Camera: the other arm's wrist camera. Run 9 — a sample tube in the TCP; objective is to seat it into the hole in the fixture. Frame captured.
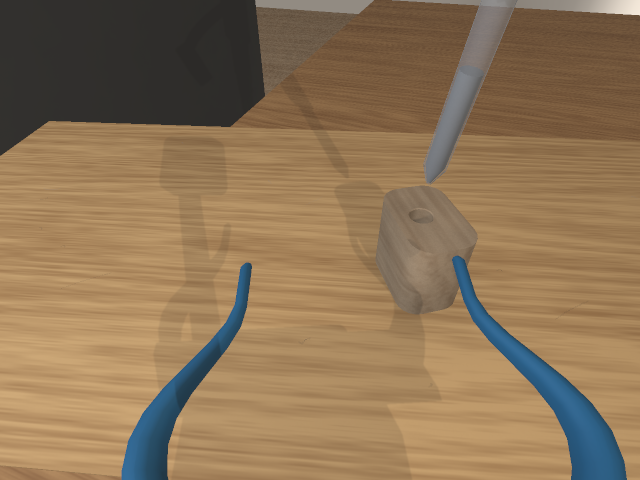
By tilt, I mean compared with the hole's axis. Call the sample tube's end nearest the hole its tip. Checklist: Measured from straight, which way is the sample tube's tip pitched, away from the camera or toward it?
The tip is pitched 4.6° away from the camera.
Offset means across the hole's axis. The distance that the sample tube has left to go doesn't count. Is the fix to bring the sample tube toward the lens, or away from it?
Toward the lens, 5 mm.
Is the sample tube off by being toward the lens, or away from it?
Away from the lens, 5 mm.
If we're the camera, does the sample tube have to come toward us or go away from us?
toward us
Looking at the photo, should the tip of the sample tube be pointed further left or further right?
It should be pointed further right.
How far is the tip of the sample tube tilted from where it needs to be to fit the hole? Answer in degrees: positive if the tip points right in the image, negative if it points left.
-6.5°
